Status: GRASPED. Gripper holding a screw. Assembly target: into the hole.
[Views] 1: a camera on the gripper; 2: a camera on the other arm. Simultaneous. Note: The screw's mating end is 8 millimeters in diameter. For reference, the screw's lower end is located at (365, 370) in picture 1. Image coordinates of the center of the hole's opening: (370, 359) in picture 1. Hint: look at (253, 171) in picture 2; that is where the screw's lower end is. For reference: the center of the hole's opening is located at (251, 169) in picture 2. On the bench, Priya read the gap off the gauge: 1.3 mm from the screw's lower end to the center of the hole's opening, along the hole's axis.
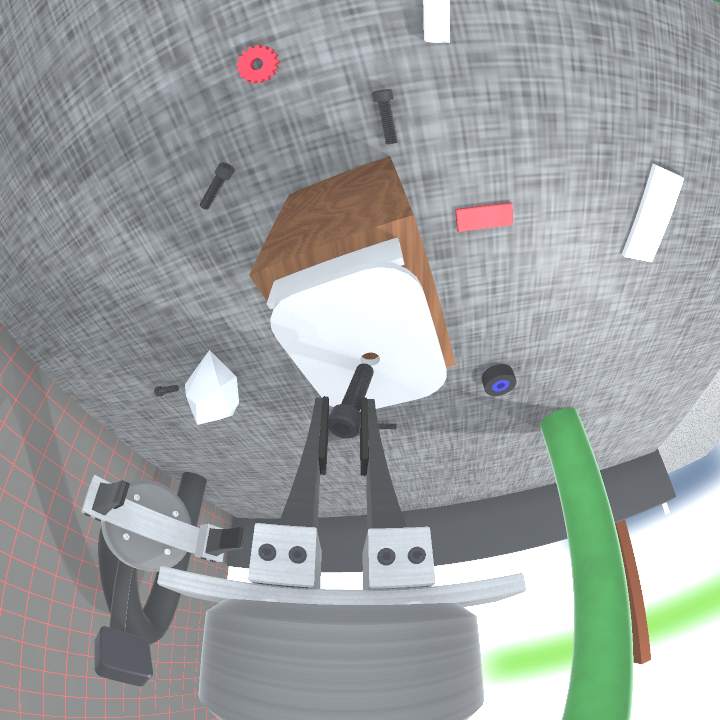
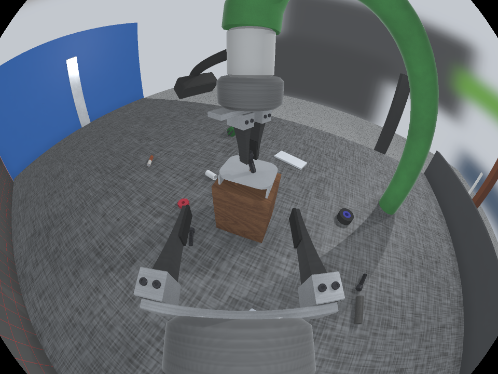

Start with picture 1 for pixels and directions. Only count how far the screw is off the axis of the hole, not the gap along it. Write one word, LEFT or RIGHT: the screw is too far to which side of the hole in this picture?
LEFT
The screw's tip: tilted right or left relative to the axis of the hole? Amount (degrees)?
15° right
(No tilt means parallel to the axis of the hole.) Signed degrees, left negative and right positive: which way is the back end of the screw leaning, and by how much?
-15°
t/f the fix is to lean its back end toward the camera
false
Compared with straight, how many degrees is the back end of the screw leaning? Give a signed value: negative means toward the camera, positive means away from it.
-10°
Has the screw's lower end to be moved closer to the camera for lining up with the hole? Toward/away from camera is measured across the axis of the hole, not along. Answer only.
yes
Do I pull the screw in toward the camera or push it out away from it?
Pull it in toward the camera, 5.4 mm.
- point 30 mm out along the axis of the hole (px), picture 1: (372, 418)
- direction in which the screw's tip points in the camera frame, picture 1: [0.26, -0.60, 0.76]
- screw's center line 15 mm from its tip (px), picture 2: (251, 163)
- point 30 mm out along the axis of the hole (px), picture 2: (253, 152)
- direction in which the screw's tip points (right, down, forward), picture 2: [0.23, 0.65, 0.73]
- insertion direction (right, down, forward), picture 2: [-0.06, 0.74, 0.67]
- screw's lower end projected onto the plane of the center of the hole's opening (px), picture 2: (253, 172)
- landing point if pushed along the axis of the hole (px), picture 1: (365, 367)
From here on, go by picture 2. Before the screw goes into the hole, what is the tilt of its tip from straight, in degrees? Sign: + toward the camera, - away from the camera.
-7°
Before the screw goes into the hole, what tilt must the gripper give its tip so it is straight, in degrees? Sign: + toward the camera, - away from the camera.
+7°
